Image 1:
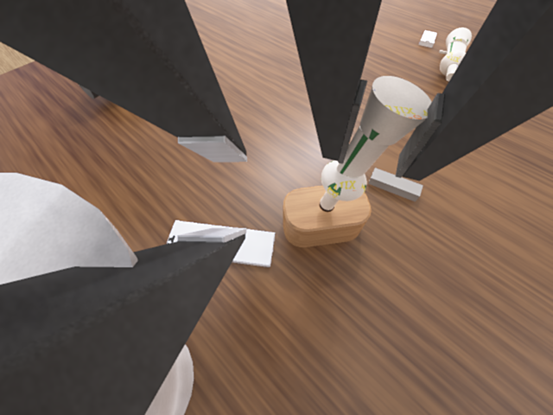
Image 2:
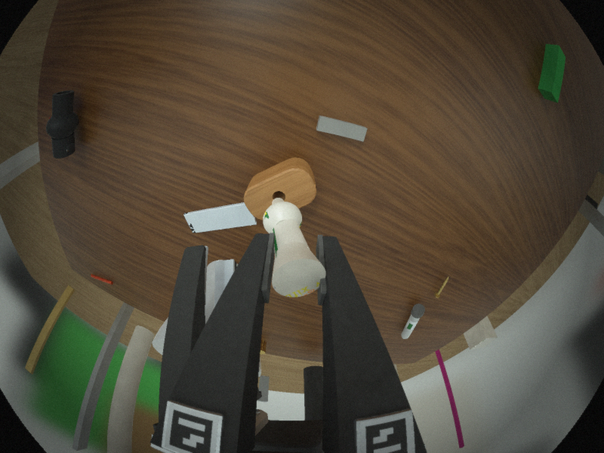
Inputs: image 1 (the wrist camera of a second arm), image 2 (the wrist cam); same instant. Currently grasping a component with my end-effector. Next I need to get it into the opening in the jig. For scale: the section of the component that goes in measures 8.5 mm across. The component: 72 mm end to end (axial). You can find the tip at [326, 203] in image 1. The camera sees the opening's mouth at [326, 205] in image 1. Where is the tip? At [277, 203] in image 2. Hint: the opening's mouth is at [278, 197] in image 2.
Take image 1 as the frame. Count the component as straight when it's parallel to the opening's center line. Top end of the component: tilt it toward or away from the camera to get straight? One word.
toward

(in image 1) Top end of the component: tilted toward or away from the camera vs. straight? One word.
away

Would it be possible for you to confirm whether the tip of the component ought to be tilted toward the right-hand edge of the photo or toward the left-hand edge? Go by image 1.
It ought to be tilted toward the right-hand edge.

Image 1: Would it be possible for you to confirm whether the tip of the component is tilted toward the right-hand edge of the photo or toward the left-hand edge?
It is tilted toward the left-hand edge.

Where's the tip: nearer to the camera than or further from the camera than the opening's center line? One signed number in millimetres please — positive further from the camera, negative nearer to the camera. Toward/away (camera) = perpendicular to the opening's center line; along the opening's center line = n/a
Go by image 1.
-2.1

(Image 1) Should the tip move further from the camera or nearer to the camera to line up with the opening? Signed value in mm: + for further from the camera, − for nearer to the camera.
2.1
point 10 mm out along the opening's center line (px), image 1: [329, 196]
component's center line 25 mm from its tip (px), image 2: [283, 221]
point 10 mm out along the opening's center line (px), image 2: [277, 204]
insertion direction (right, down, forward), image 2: [0.00, -0.57, 0.82]
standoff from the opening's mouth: 4.8 mm
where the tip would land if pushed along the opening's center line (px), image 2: [278, 199]
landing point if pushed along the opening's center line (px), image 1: [325, 208]
